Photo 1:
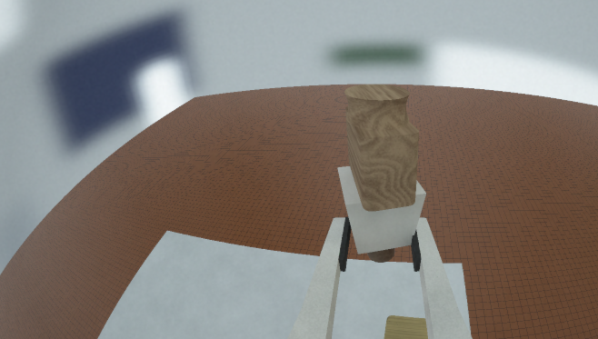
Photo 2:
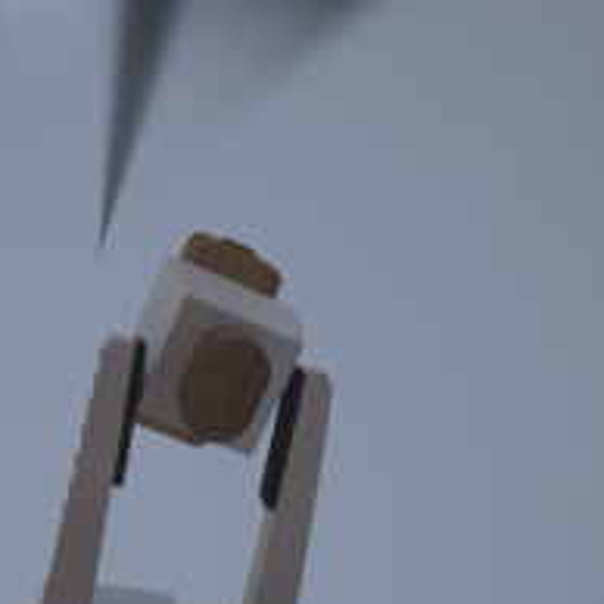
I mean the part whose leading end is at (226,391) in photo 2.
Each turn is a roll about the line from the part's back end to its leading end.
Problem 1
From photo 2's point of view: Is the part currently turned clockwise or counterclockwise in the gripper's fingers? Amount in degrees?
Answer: clockwise, 13 deg

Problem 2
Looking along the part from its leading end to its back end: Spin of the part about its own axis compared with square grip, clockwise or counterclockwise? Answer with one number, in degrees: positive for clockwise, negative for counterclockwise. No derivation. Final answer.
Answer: 13

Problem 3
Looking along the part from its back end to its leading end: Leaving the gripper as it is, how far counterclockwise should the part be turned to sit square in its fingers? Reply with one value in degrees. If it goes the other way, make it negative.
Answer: -13

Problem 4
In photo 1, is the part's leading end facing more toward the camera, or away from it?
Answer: away

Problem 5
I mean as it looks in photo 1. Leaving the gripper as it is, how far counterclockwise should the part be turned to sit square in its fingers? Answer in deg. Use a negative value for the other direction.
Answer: -13
